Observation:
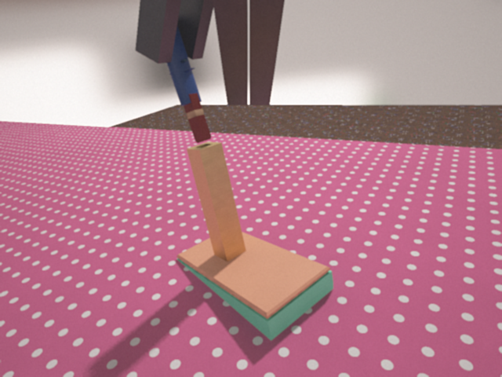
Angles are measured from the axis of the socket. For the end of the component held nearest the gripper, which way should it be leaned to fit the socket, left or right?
right

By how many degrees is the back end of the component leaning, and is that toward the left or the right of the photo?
5°, toward the left.

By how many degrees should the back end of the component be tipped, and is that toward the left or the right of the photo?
5°, toward the right.

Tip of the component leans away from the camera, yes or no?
No
